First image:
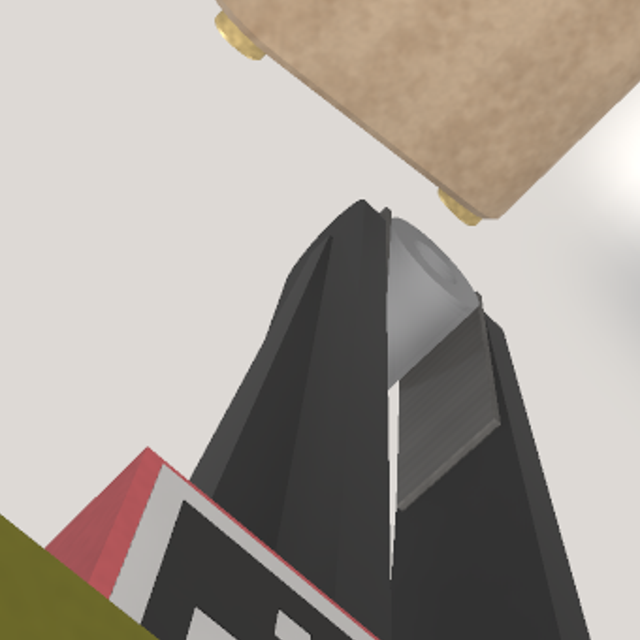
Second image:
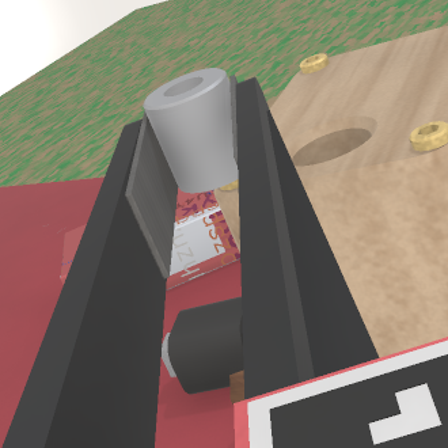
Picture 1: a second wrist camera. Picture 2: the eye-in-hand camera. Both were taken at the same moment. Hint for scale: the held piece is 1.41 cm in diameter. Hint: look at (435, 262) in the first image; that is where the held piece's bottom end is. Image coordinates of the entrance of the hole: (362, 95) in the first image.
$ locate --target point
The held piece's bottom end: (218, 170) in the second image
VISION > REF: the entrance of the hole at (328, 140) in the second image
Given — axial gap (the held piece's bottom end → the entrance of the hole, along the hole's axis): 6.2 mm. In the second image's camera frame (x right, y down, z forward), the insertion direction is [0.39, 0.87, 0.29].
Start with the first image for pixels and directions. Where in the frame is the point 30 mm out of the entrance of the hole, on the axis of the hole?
(200, 267)
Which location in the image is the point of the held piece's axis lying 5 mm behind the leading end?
(405, 291)
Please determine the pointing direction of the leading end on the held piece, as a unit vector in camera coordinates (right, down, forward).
[0.69, -0.67, -0.27]
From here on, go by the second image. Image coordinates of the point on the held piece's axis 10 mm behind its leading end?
(195, 116)
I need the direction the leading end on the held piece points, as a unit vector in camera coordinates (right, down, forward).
[0.37, 0.87, 0.31]
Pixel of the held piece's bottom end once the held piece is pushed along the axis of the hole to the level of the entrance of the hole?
(232, 202)
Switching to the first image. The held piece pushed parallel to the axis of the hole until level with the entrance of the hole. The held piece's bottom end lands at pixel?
(473, 224)
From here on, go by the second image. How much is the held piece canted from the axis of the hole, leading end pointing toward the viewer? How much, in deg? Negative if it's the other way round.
-1
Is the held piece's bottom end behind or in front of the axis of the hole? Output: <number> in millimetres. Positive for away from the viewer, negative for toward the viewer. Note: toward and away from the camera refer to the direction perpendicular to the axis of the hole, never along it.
-10
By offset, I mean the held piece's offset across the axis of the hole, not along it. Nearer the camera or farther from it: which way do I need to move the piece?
Farther from it.
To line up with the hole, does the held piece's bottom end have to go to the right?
yes
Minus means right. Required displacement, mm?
-19 mm
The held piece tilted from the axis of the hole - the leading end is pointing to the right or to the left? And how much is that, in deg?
left, 1°
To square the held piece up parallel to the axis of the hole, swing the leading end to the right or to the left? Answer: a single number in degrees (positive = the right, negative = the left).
+1
